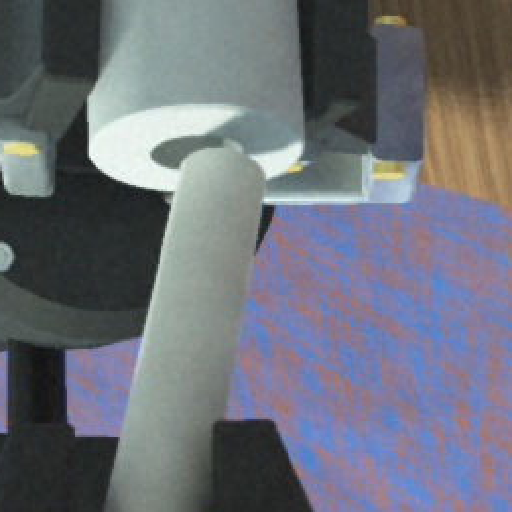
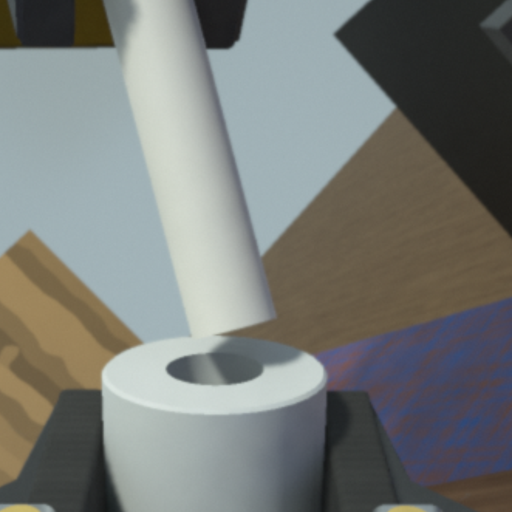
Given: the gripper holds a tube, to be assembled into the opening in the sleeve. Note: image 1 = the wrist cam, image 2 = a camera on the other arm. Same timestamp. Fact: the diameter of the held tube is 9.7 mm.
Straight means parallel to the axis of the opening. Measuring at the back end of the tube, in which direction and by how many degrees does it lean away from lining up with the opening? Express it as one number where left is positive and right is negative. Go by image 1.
+10°
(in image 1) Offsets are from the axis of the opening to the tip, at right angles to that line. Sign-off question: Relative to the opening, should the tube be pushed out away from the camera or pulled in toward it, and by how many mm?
Out away from the camera, 2.1 mm
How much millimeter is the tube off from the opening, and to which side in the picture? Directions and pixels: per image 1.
2.9 mm to the right
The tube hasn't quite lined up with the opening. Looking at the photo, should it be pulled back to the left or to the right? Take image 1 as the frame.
It should be pulled back to the left.
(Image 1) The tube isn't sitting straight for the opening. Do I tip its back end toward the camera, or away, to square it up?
Away
